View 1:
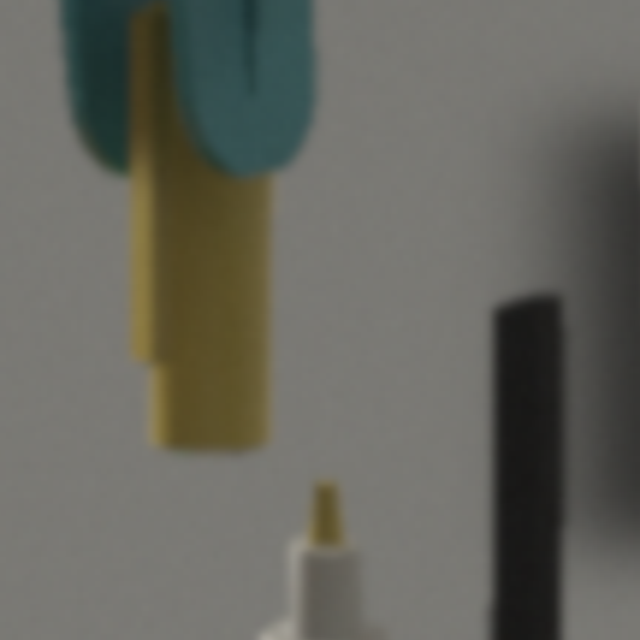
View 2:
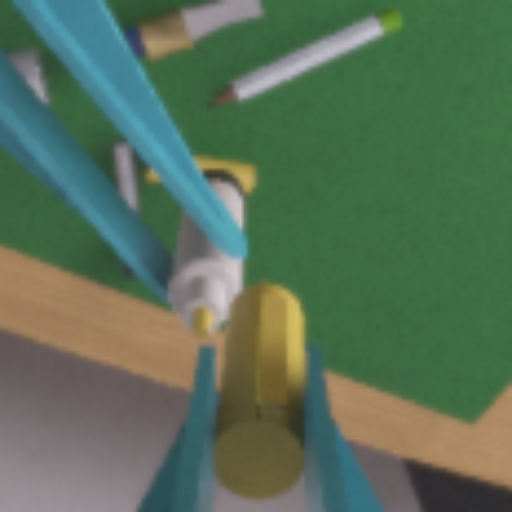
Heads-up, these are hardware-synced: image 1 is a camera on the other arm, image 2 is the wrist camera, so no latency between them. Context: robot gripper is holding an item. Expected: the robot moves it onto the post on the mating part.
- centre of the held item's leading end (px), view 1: (211, 441)
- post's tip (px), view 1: (326, 481)
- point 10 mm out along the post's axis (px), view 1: (326, 389)
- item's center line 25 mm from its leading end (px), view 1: (211, 210)
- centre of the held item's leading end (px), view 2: (264, 316)
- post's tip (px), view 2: (200, 333)
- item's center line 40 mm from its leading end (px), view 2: (259, 434)
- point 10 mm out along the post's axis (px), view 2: (197, 358)
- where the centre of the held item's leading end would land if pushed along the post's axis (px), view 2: (264, 307)
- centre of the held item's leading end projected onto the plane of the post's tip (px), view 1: (212, 475)

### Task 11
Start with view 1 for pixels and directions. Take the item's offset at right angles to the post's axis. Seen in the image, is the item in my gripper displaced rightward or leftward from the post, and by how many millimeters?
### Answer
Leftward, 12.4 mm

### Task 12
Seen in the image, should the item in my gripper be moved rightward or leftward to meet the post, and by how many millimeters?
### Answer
Rightward, 12.4 mm

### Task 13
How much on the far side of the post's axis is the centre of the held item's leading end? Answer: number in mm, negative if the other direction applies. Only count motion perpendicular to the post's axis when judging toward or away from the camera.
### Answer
+3.6

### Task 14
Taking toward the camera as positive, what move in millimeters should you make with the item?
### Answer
3.6 mm

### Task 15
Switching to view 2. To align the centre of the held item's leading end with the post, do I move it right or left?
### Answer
left

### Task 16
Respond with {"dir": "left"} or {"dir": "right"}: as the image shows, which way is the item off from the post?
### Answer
{"dir": "right"}
